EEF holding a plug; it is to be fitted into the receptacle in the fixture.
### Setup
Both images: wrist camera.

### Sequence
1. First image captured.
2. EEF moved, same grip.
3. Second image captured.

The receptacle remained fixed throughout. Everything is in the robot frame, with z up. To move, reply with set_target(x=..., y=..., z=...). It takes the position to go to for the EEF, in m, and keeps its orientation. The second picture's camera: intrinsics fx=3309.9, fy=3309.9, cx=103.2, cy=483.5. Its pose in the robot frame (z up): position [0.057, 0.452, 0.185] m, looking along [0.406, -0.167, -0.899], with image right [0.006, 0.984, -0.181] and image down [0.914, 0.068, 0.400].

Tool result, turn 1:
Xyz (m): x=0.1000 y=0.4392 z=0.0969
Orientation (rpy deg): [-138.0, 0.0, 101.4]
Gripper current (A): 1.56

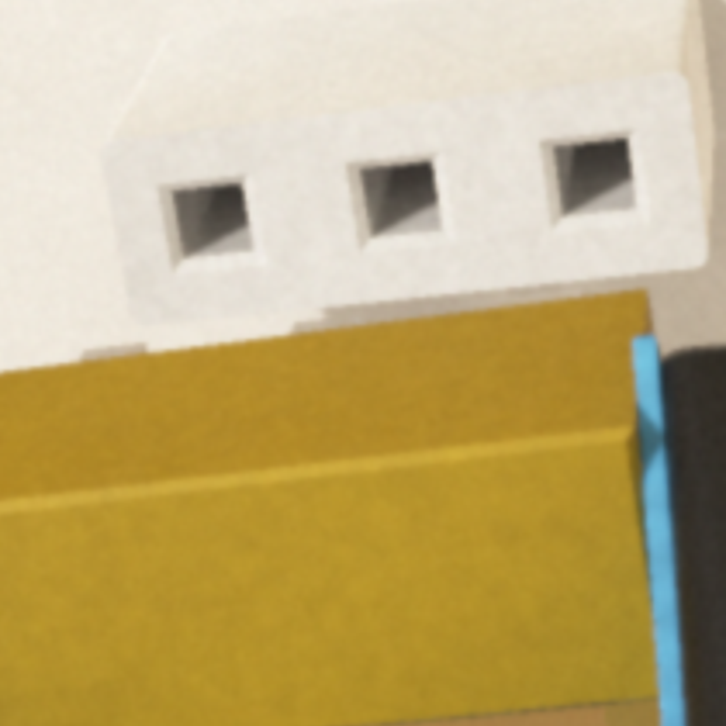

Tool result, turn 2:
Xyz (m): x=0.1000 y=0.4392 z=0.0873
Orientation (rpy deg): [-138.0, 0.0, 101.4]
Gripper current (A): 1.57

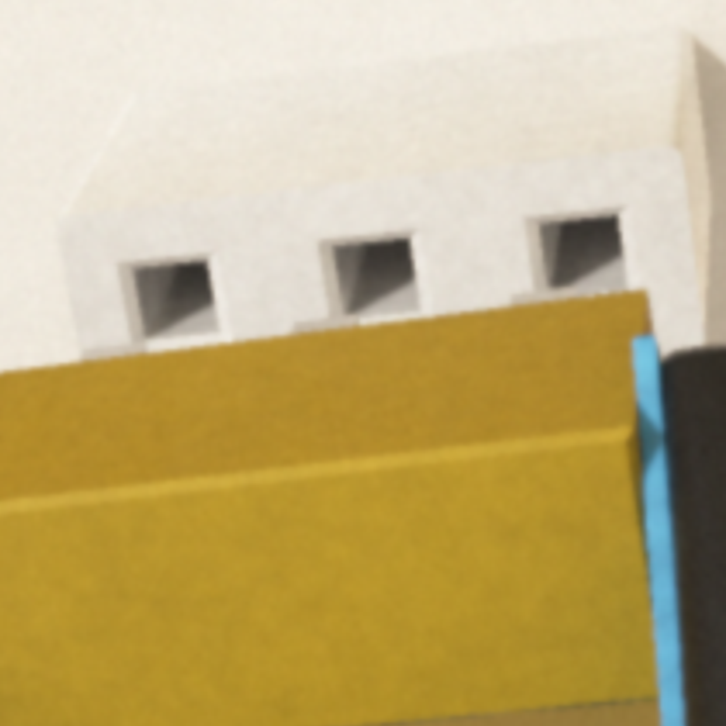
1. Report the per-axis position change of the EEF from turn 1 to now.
x=0.0000 y=0.0000 z=-0.0096

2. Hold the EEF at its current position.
set_target(x=0.1000, y=0.4392, z=0.0873)

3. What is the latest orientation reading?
[-138.0, 0.0, 101.4]
